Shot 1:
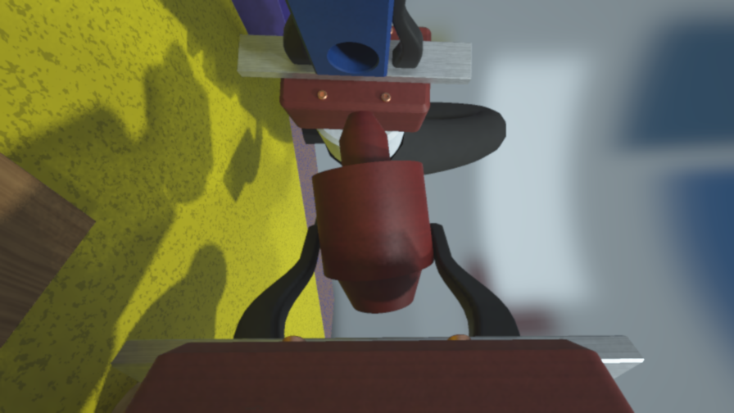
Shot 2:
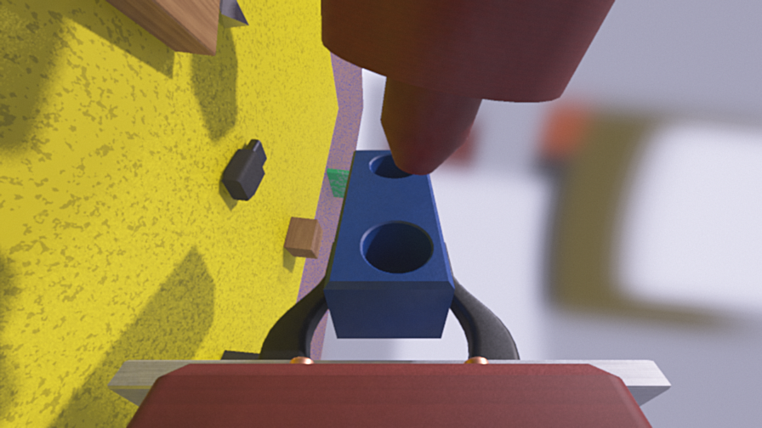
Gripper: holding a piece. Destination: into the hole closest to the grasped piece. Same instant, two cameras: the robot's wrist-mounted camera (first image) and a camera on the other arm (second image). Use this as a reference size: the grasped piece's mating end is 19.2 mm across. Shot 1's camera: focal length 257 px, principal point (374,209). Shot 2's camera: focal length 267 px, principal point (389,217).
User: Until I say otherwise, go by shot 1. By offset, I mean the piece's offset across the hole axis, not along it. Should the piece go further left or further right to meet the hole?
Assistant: left
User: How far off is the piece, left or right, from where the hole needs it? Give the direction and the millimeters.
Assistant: 4 mm right
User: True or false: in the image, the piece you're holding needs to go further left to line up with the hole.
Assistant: True
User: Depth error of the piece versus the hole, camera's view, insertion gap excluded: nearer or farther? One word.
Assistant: nearer
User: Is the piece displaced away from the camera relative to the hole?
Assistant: No
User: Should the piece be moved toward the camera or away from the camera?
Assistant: away from the camera
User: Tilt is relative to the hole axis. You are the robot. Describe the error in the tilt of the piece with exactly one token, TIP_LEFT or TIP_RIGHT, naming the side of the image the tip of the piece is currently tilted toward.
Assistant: TIP_LEFT
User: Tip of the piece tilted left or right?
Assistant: Left
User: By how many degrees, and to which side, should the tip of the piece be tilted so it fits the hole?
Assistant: 9° to the right
